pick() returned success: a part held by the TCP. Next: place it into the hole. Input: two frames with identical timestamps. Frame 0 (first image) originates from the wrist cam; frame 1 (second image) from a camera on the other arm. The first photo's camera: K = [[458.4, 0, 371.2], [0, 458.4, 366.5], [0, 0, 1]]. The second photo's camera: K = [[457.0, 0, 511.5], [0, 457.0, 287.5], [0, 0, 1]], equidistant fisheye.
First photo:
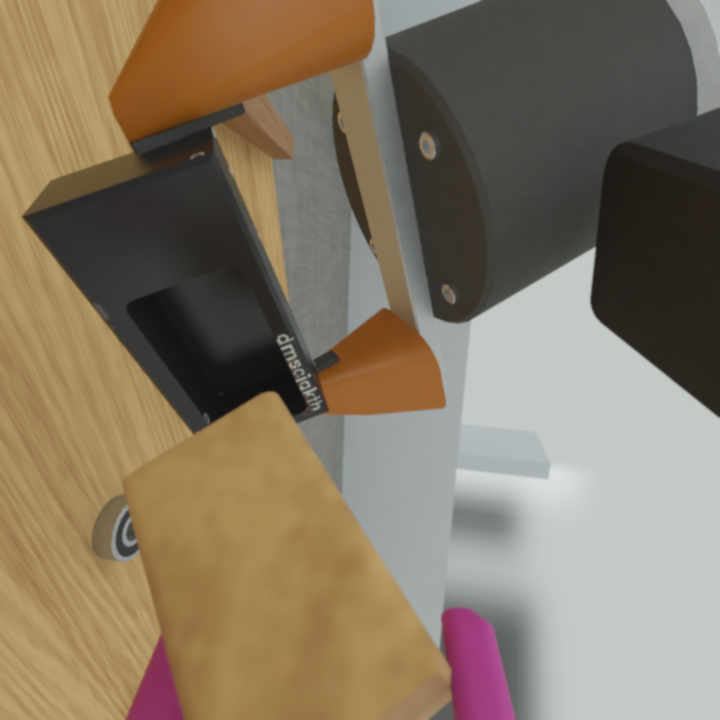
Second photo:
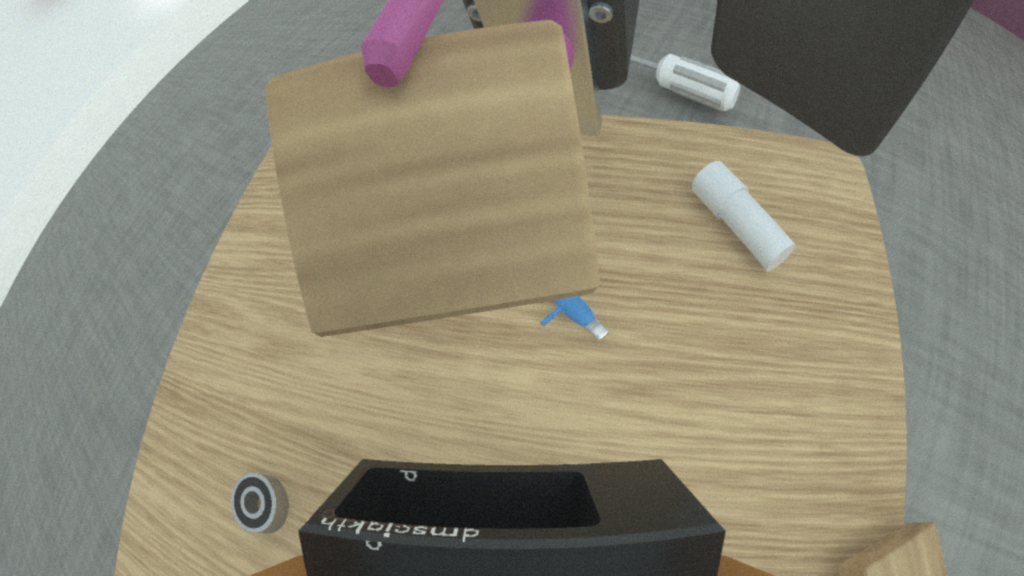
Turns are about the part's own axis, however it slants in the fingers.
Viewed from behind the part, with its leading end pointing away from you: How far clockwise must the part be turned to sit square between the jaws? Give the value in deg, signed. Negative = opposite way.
13
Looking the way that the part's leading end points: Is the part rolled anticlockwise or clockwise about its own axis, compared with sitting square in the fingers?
Anticlockwise
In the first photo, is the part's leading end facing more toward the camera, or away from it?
Away
